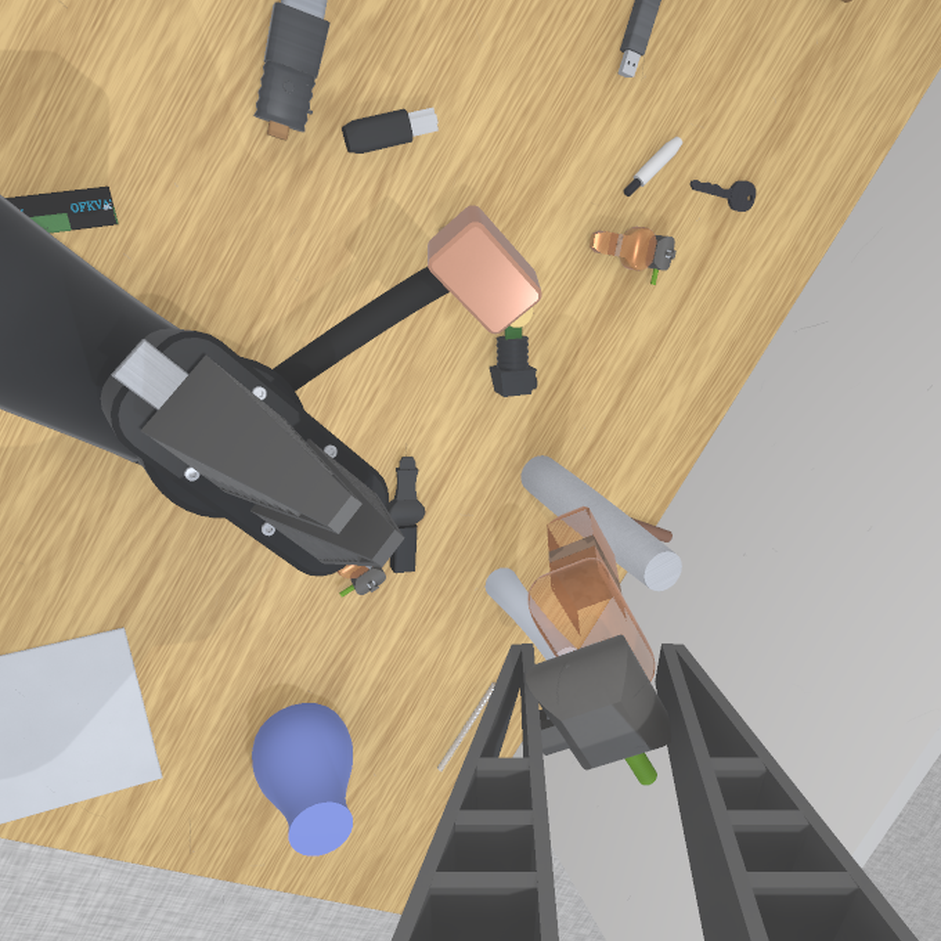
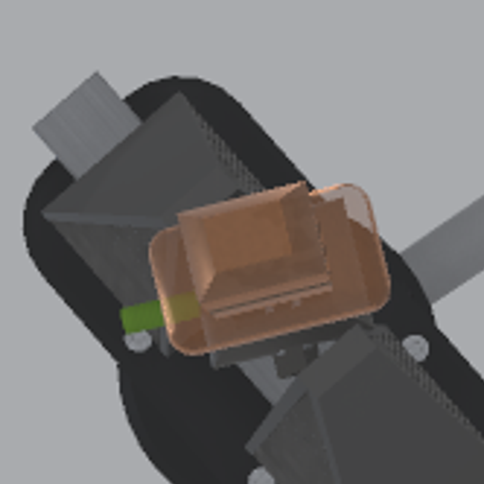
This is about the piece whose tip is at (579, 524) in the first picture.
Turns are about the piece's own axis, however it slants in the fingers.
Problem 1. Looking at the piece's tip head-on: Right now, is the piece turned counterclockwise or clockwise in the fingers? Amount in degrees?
27.4° clockwise
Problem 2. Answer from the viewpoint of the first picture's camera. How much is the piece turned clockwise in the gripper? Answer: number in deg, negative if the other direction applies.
-27.4
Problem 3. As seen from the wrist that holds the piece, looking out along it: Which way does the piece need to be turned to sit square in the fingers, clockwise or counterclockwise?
Clockwise
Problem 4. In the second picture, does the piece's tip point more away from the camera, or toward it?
Toward
